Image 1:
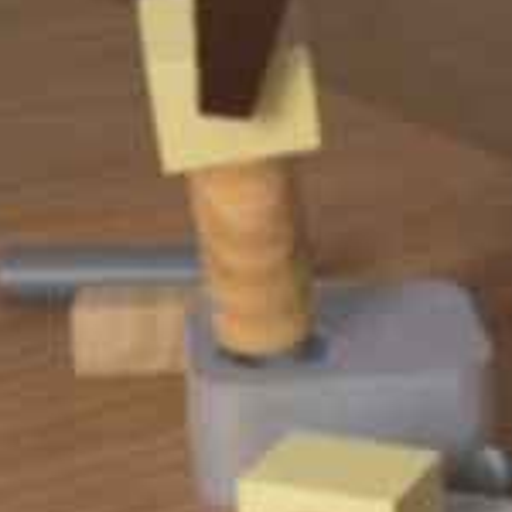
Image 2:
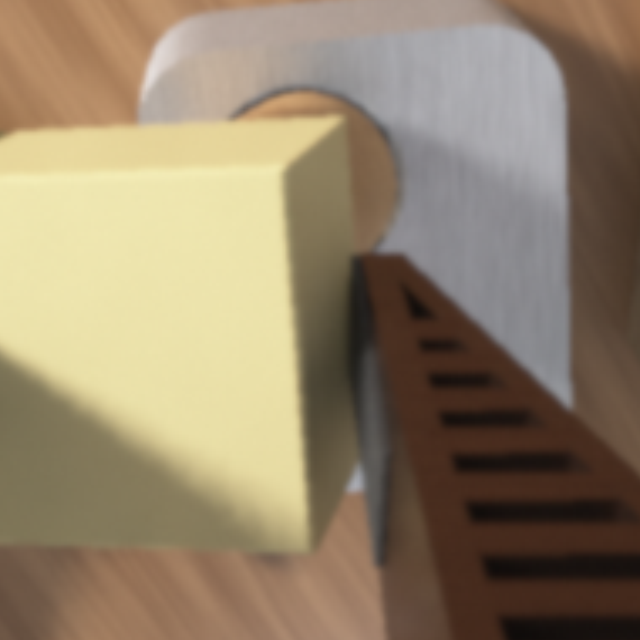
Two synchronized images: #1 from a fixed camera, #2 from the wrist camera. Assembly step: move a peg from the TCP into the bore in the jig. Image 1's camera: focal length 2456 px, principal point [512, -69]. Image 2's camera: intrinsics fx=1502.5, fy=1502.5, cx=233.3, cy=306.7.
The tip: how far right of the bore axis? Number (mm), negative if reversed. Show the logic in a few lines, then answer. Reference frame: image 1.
Tip at [266, 320], bore at [275, 346]
Gap along the axis ≈ 6.8 mm
Pushed straight in, it lands at [266, 346]
Its miss has a component of 8.9 px left
Scale that way ≈ 4.0 px/mm
Offset = 8.9 / 4.0 = 2.2 mm
=> -2.2
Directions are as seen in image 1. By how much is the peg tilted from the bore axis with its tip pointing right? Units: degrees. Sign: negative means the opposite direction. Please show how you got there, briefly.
Tip at [266, 320]
50 mm back along its center line: [240, 152]
If it were straight, that would be at [259, 129]
The difference has a component of 19.7 px left
At about 4.12 px/mm, that's 19.7 / 4.12 = 4.8 mm
Its tail end leans asin(4.8 / 50) = 6° that way, so its tip points right
=> 6
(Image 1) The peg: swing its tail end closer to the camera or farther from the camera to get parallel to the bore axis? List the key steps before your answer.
If it were straight, the peg would be seen about 69° from end-on
It's seen about 54° from end-on
Its tail end leans 69 - 54 = 15° closer to the camera, so its tip points farther from the camera
=> Farther
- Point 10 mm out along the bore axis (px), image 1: [274, 308]
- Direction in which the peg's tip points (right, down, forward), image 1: [0.08, 0.88, 0.46]
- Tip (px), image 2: [306, 183]
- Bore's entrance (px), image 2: [304, 184]
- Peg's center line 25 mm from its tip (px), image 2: [266, 220]
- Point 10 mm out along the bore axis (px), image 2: [307, 204]
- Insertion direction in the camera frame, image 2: [0.00, -0.37, 0.93]
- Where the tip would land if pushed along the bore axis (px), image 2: [304, 170]
